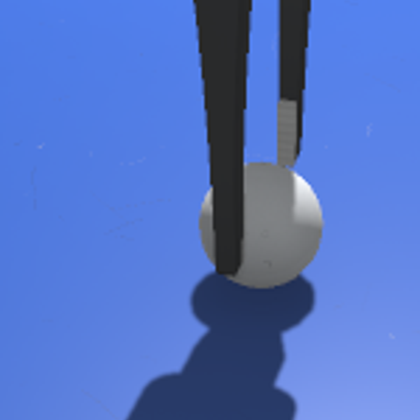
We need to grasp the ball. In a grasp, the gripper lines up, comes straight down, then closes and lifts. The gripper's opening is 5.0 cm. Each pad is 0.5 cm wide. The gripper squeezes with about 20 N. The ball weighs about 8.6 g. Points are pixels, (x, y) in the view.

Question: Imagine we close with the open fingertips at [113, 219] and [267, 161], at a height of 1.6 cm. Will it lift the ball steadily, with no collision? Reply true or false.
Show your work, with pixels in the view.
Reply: Way in: clear.
Between the pads: nothing. They close 0.7 cm to the side of it.
Answer: false
